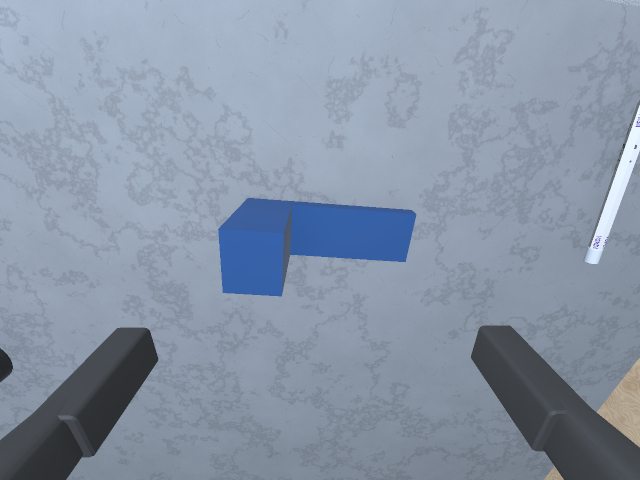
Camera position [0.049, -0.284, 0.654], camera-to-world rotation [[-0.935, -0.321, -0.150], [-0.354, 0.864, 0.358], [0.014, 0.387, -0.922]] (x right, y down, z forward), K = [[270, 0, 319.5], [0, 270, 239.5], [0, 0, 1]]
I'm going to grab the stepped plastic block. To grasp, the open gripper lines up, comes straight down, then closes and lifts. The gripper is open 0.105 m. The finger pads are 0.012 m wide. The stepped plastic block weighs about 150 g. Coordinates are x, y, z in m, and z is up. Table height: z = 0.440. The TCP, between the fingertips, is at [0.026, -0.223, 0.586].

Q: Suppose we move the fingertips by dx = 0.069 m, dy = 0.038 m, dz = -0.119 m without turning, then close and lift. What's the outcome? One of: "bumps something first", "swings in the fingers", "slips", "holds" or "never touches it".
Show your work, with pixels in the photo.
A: Open fingertips: [140, 237] and [281, 237]
Their height above the table: 0.026 m
Way in: a finger hits the stepped plastic block at [274, 255].
Answer: bumps something first

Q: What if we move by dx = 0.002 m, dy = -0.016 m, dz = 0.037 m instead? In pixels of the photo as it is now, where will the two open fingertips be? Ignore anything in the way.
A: [44, 429] and [618, 423]

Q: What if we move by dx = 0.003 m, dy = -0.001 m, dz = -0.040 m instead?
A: [197, 275] and [423, 274]
